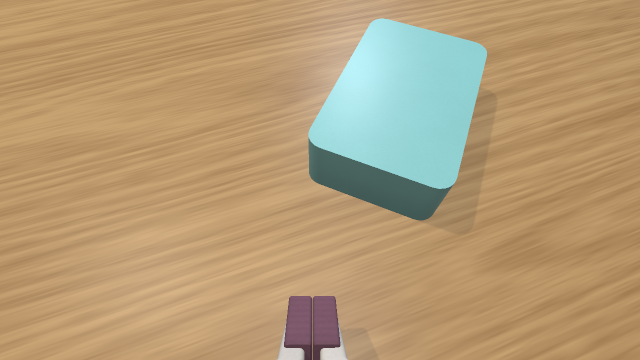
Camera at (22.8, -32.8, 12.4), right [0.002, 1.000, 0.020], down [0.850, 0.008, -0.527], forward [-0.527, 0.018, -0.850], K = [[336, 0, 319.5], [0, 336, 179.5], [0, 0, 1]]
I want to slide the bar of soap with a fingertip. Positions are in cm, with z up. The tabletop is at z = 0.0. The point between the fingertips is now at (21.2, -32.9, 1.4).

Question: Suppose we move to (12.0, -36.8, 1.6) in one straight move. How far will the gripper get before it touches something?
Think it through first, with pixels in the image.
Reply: Path of the gripper's tip: (312, 325) to (226, 99)
Height above the table: 1.4 cm to 1.6 cm
Nothing is in the way.
Answer: All the way

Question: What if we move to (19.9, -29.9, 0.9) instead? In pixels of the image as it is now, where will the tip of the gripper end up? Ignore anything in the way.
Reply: (400, 286)

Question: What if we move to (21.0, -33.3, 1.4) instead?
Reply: (298, 317)

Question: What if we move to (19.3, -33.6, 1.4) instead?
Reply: (290, 263)
